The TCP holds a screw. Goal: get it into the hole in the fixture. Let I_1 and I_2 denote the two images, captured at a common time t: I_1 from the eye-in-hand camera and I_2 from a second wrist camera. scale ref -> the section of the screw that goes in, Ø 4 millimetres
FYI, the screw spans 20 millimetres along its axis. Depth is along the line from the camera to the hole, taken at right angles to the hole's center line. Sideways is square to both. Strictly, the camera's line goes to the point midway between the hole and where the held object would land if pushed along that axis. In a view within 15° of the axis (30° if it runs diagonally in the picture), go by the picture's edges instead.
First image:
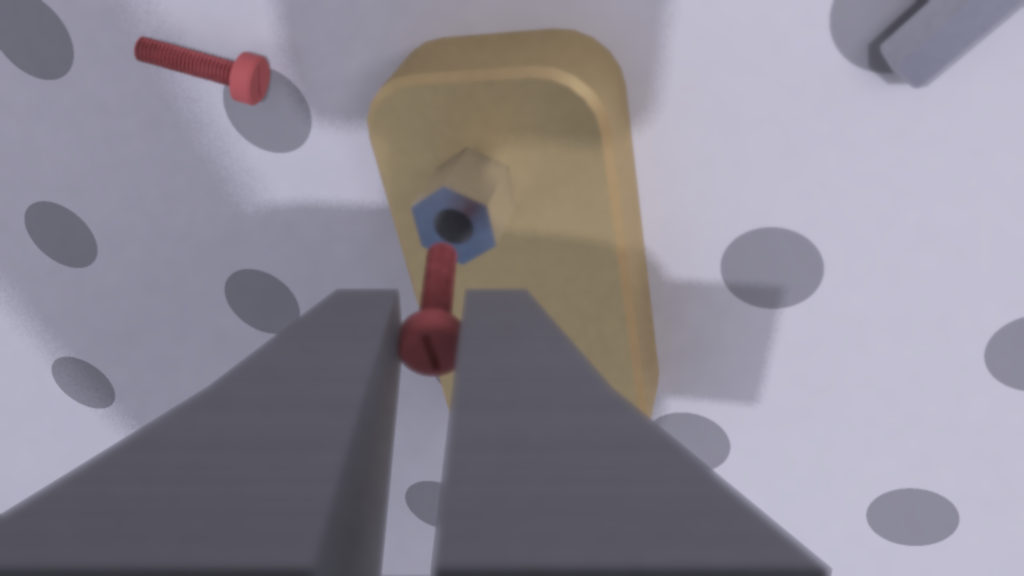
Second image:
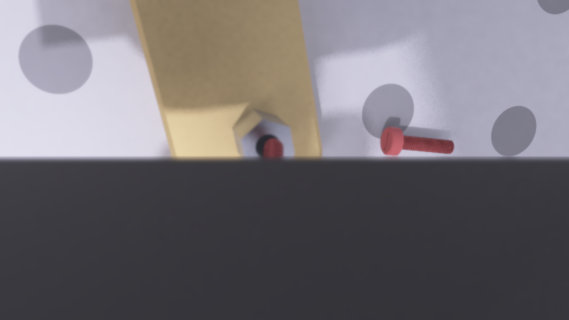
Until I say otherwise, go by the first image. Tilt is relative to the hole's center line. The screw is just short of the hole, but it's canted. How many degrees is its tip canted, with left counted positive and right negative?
+12°
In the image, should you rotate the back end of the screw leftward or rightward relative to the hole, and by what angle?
Leftward, 12°
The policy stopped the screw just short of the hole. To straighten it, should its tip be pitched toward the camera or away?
Its tip should be pitched toward the camera.
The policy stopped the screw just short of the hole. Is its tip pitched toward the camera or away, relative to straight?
Its tip is pitched away from the camera.
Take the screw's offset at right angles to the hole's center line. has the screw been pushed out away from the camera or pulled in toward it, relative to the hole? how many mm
pushed out away from the camera, 1.1 mm
